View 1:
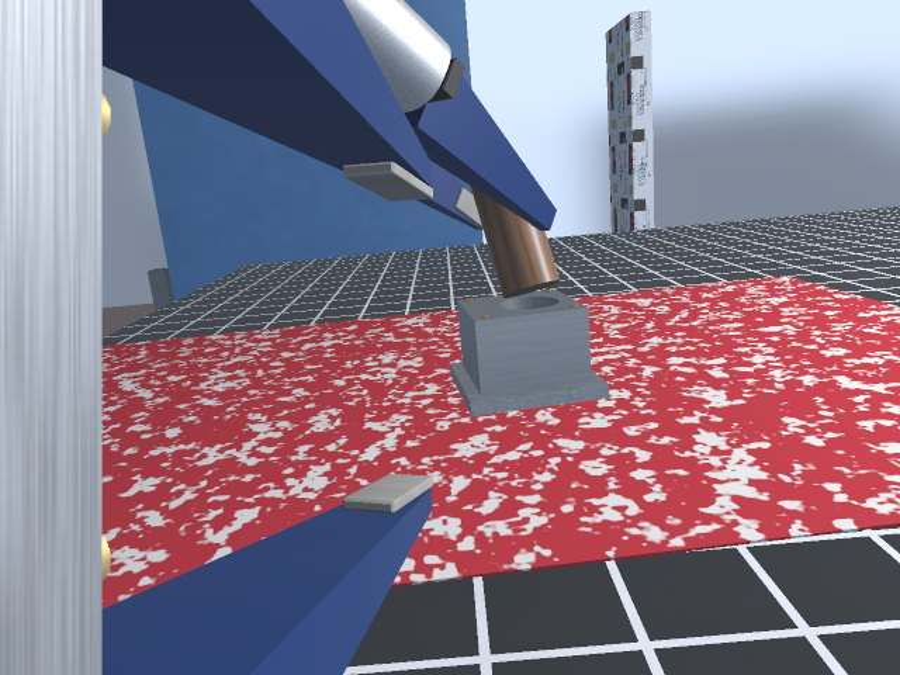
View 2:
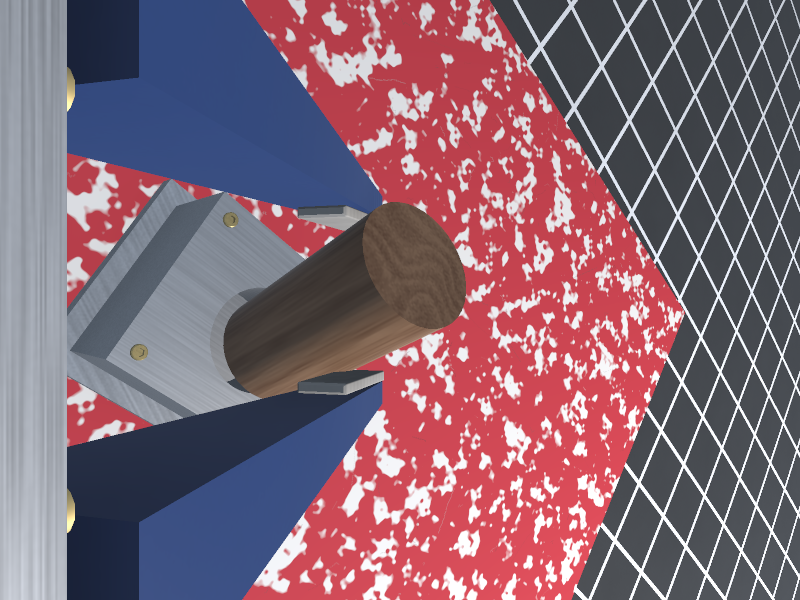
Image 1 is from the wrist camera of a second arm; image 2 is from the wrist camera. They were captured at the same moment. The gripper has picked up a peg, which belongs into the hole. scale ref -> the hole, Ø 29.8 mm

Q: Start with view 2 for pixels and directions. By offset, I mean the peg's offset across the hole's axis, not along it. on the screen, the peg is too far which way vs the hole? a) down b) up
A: a

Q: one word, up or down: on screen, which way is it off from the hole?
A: down

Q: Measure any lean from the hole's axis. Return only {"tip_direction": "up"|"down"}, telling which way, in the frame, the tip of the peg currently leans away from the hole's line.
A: {"tip_direction": "down"}

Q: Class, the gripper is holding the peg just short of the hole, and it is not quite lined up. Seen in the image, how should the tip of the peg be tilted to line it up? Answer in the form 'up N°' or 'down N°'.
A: up 21°

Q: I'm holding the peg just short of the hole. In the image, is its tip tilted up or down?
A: Down
